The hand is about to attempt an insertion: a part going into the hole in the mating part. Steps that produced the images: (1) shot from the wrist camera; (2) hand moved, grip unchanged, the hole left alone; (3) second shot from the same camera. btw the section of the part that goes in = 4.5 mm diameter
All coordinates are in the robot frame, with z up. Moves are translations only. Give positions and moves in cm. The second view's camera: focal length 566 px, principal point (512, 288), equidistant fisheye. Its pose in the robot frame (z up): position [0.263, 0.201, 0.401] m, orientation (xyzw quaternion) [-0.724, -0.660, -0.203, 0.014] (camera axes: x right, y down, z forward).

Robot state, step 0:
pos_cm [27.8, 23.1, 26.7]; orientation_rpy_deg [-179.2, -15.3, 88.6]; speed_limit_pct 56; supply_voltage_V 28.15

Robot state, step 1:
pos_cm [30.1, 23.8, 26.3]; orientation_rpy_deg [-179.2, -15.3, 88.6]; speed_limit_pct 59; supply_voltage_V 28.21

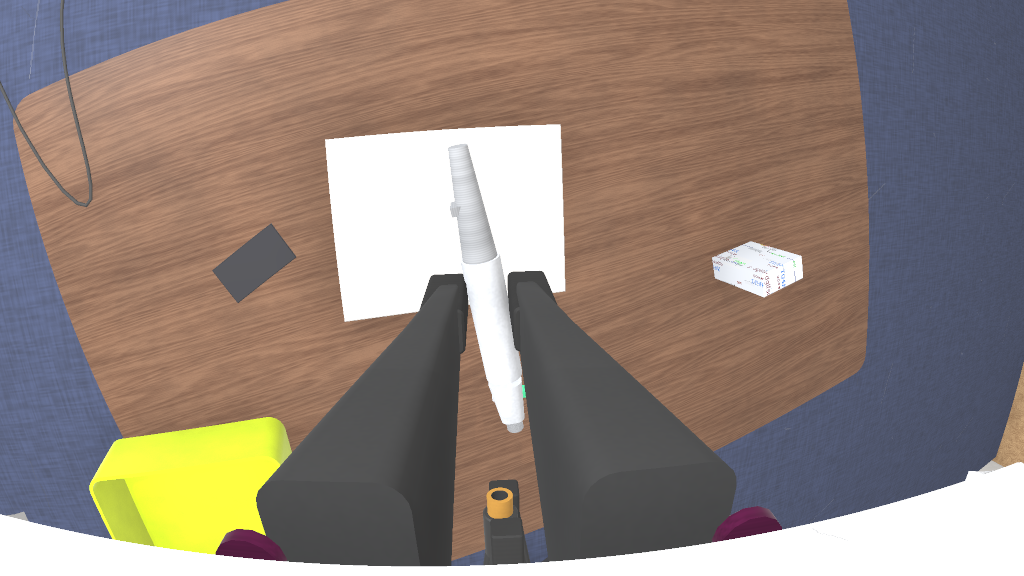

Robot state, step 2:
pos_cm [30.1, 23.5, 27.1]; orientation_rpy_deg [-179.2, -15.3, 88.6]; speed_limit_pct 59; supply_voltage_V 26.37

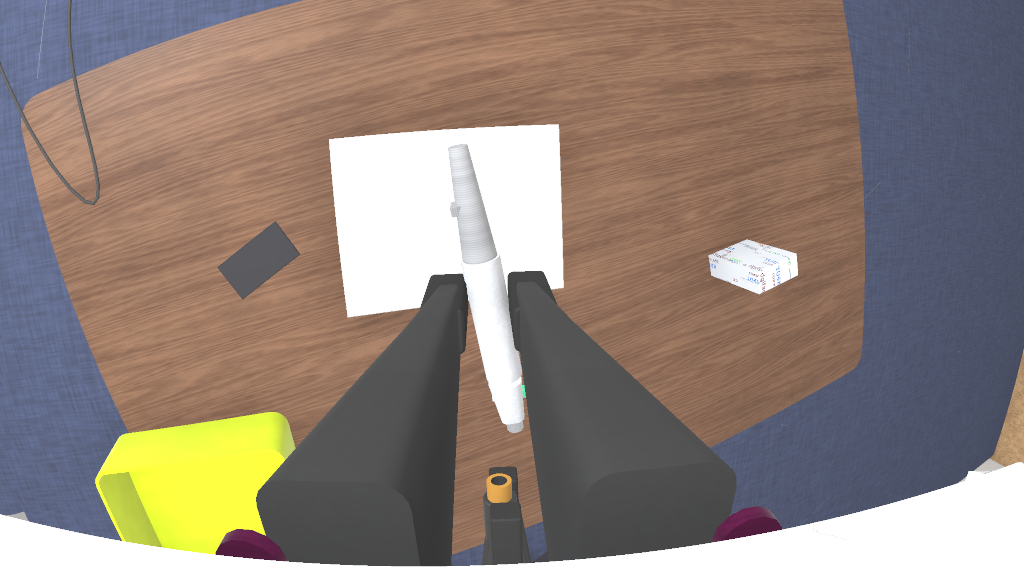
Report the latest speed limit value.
59%
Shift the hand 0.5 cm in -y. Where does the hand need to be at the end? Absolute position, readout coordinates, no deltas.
[30.1, 23.0, 27.1]
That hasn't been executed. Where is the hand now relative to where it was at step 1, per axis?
[0.0, -0.3, 0.8]
